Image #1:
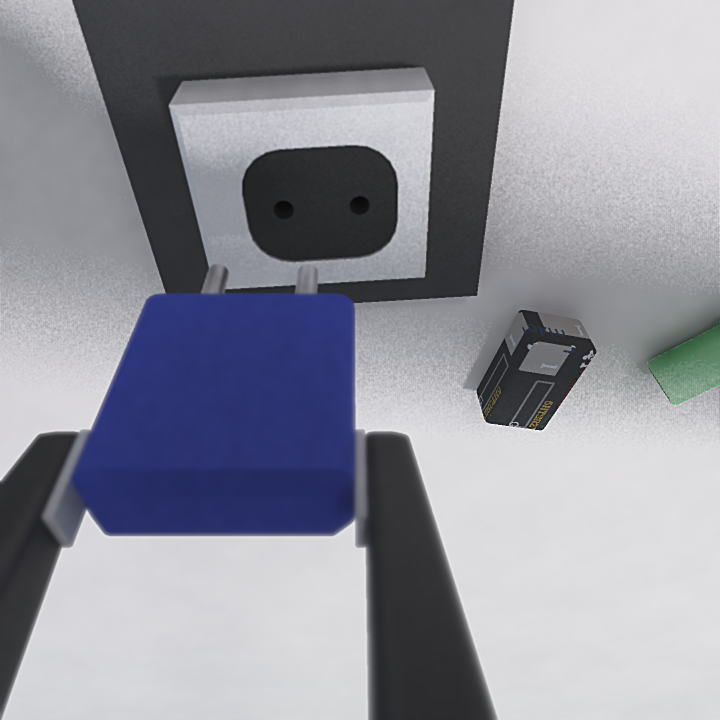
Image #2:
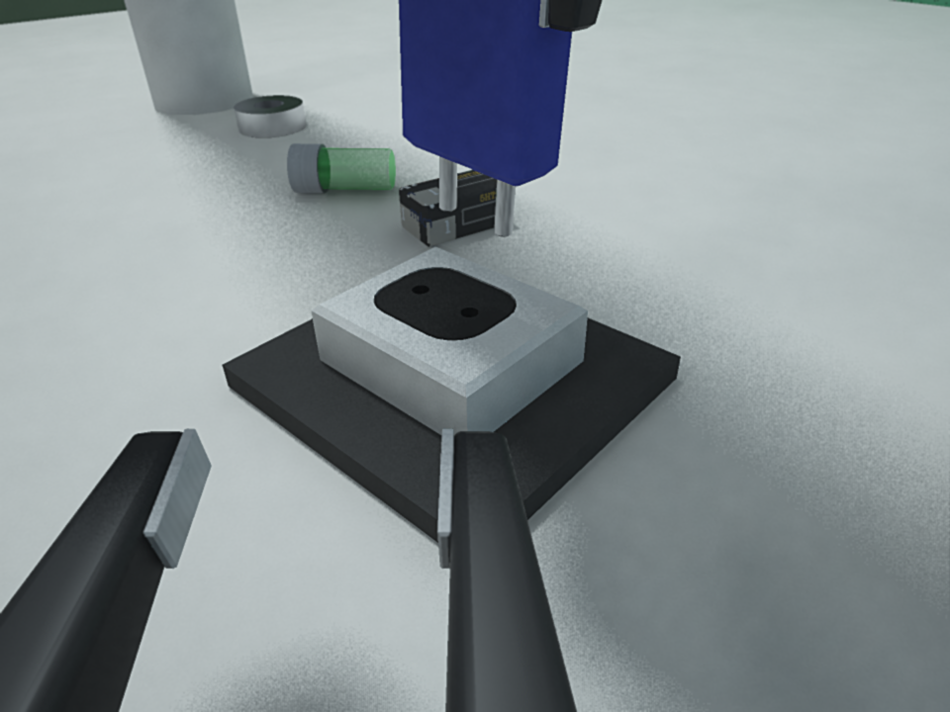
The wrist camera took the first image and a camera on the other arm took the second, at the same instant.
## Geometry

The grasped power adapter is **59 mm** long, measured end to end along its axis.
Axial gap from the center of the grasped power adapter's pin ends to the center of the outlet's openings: 28.0 mm
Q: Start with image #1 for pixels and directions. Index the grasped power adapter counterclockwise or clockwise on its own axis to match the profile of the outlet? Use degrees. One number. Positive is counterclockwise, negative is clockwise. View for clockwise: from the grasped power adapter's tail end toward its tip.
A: 2.3
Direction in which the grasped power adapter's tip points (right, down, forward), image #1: [0.00, -0.69, 0.72]
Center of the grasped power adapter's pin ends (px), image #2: [474, 220]
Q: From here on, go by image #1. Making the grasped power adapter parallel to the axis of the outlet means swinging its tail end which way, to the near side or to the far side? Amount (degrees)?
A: 1.8° to the near side
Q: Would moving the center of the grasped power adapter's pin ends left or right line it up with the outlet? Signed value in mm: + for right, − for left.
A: 12.4
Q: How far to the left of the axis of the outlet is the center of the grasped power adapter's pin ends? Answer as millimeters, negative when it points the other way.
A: 12.4
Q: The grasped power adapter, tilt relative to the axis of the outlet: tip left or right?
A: Right
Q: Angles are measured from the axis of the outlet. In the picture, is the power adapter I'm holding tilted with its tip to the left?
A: No
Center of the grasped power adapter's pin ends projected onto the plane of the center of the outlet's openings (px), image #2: [476, 316]
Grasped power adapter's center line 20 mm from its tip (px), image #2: [477, 140]
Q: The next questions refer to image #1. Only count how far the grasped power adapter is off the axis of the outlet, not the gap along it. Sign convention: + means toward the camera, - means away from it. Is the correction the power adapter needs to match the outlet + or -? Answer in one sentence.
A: The correction is +.
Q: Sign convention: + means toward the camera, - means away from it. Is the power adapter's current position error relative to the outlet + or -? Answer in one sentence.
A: The error is -.
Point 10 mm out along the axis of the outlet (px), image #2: [442, 269]
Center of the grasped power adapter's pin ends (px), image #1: [263, 271]
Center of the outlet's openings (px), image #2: [444, 300]
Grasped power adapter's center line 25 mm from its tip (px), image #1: [248, 350]
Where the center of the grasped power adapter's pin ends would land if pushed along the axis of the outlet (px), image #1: [271, 209]
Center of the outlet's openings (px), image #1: [321, 207]
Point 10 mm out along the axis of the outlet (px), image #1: [321, 227]
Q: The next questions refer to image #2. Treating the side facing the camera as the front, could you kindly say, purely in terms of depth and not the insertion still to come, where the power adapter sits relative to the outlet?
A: In front of it
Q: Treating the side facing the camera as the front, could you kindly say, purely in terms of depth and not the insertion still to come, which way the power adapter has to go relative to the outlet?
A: Toward the back
